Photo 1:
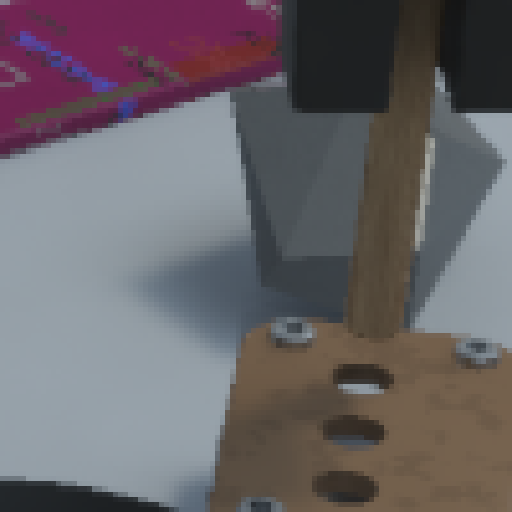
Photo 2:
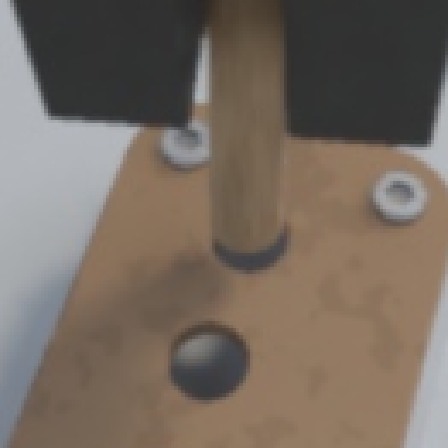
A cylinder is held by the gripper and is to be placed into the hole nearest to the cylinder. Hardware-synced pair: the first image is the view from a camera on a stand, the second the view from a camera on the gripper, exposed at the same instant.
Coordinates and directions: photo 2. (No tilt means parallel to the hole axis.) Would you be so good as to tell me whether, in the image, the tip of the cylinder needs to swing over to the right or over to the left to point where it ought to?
It needs to swing 2° over to the right.

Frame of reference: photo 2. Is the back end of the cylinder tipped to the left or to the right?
right

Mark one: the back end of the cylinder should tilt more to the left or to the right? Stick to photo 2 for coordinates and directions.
left

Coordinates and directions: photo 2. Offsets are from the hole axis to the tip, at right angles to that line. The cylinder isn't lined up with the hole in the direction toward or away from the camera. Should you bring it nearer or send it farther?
Farther

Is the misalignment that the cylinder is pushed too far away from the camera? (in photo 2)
No
